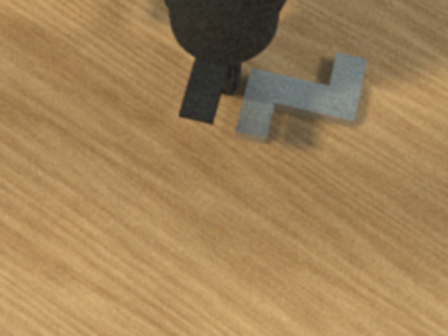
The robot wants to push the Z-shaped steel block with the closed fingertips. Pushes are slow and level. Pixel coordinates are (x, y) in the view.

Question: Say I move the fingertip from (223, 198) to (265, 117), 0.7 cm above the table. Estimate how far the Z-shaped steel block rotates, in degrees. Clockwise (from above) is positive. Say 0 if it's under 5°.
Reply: 8
